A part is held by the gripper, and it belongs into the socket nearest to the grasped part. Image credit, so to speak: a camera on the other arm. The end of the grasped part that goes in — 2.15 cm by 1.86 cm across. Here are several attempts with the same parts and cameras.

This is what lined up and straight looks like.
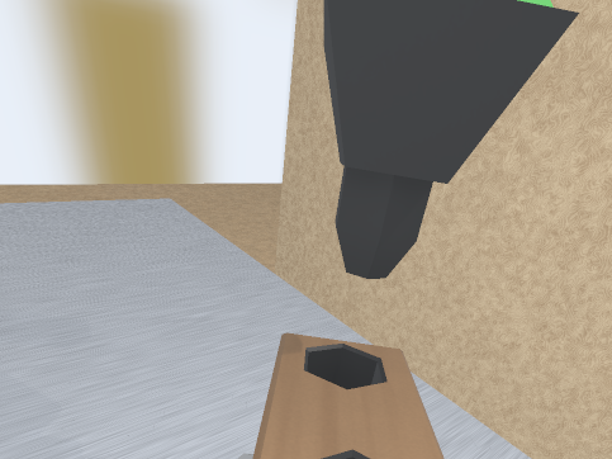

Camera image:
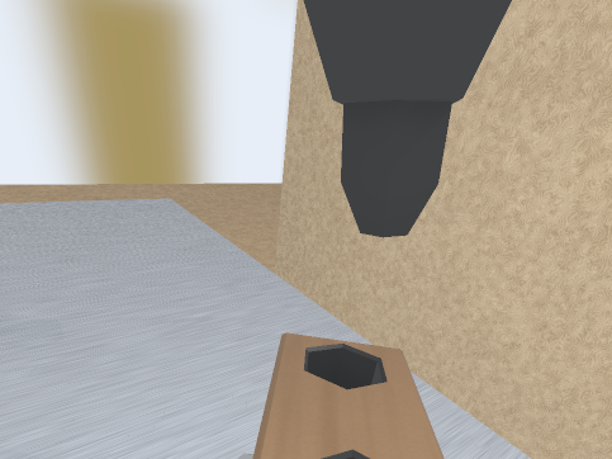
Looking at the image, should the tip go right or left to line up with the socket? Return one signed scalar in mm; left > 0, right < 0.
2.3
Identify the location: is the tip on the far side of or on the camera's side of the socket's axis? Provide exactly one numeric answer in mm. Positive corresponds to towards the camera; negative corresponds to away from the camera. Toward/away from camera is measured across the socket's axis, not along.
7.3
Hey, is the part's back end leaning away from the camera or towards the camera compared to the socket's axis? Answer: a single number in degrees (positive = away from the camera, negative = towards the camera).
-4
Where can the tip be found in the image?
(384, 231)
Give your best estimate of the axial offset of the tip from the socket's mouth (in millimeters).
38.5 mm

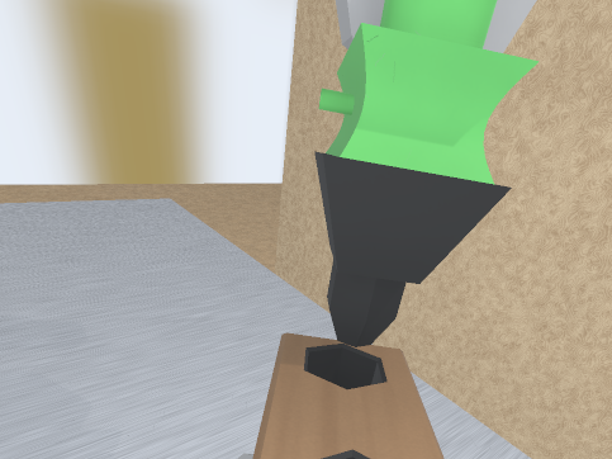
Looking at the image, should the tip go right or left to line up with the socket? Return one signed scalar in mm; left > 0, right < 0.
0.8
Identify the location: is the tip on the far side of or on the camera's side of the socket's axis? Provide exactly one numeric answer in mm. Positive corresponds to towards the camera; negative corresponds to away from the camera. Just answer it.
-6.3
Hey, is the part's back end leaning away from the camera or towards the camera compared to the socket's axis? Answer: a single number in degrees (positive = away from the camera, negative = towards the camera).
0
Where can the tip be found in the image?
(352, 338)
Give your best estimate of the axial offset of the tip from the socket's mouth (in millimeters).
5.6 mm

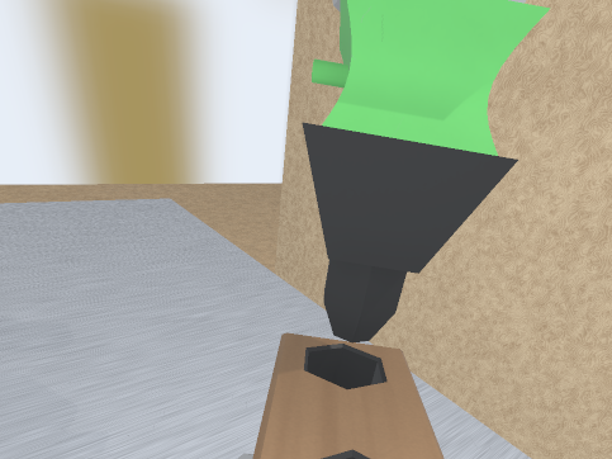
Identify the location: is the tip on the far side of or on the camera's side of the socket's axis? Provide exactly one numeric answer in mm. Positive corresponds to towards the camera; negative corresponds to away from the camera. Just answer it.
-0.5
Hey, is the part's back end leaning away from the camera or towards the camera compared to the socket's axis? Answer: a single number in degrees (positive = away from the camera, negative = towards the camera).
0
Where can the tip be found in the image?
(351, 333)
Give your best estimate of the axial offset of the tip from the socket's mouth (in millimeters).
9.6 mm
